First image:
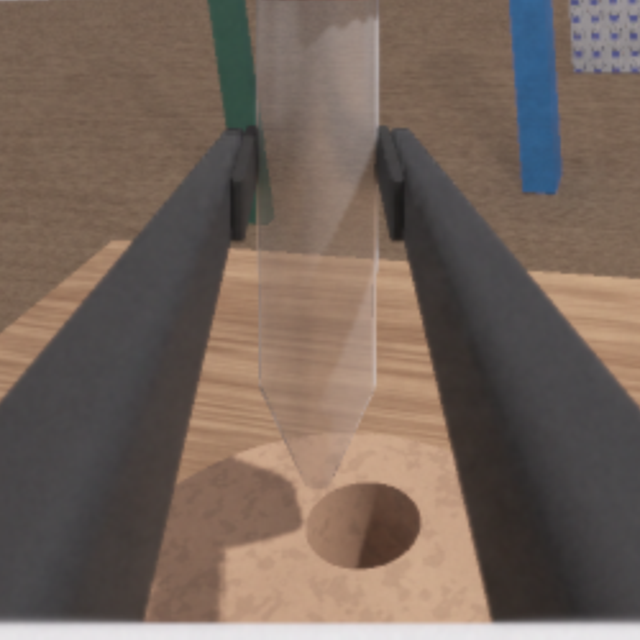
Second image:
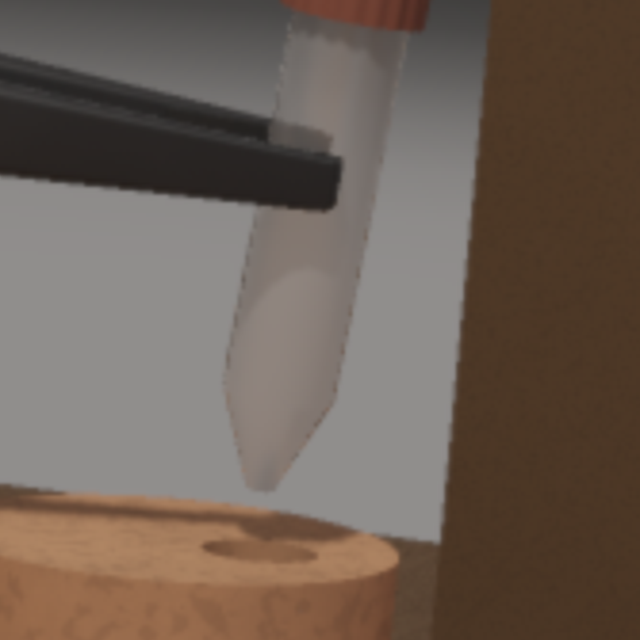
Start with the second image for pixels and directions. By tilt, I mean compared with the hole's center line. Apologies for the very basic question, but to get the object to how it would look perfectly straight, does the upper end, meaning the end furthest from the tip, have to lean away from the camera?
Yes
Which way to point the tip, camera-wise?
Toward the camera.
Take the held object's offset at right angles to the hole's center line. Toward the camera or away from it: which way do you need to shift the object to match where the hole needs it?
Toward
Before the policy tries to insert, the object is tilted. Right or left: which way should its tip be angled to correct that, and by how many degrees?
Right, 6 degrees
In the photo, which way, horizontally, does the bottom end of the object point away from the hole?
Left
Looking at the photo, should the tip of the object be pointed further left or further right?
It should be pointed further right.
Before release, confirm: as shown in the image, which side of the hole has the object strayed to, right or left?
Left
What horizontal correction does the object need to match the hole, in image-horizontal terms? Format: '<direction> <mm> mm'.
right 1.1 mm
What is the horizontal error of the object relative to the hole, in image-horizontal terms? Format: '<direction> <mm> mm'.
left 1.1 mm
